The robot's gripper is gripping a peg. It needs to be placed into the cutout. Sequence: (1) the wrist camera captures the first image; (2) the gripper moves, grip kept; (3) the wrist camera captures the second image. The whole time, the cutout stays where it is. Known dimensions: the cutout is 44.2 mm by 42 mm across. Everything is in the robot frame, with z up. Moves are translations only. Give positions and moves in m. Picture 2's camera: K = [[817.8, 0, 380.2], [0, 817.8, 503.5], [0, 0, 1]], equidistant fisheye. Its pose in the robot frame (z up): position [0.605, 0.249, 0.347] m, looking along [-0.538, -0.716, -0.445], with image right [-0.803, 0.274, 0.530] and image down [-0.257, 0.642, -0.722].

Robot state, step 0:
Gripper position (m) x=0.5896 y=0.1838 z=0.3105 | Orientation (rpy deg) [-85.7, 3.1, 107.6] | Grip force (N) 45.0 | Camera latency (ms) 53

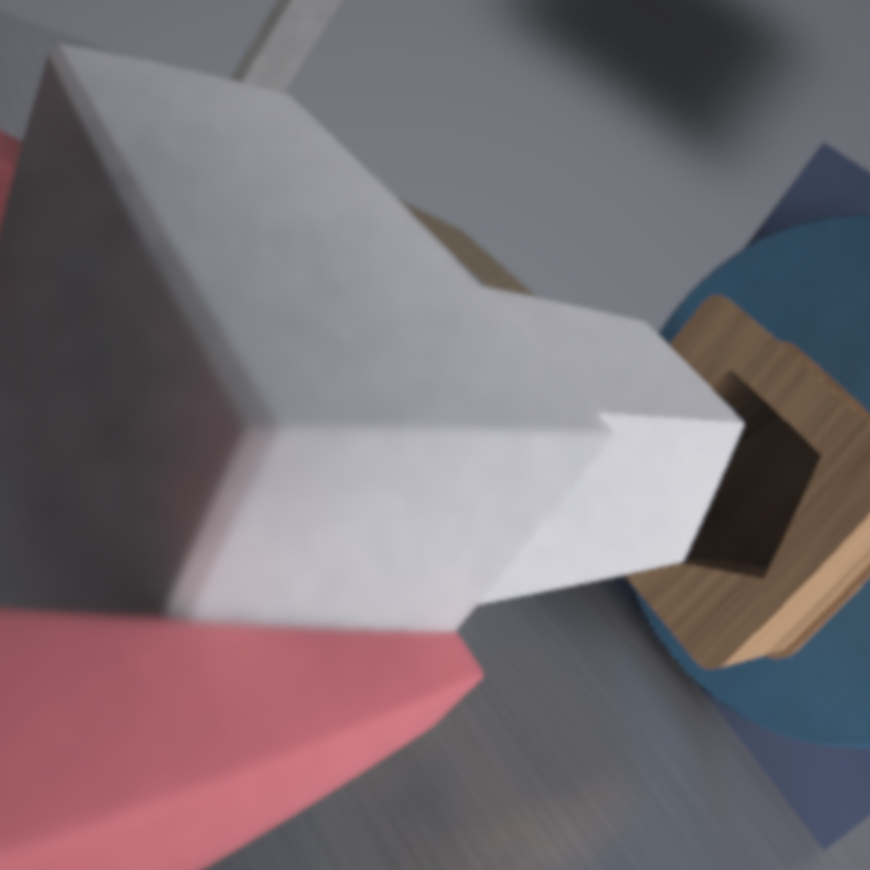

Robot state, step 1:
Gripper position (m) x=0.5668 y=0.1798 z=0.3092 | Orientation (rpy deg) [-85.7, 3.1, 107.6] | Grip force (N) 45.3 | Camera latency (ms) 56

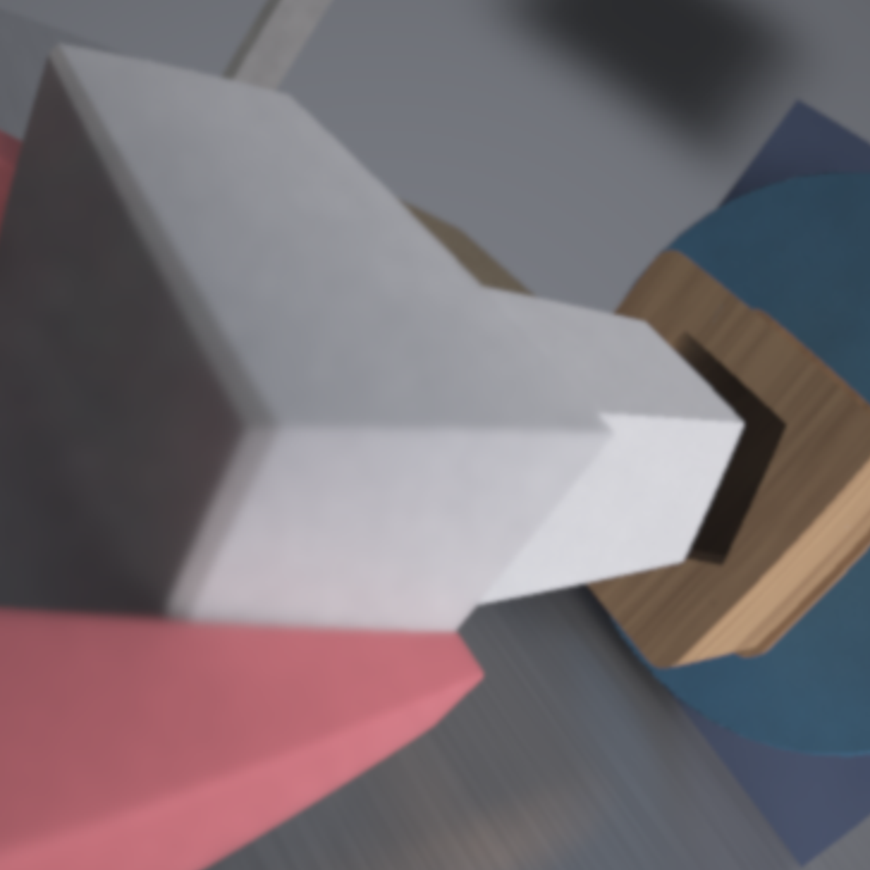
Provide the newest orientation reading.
[-85.7, 3.1, 107.6]
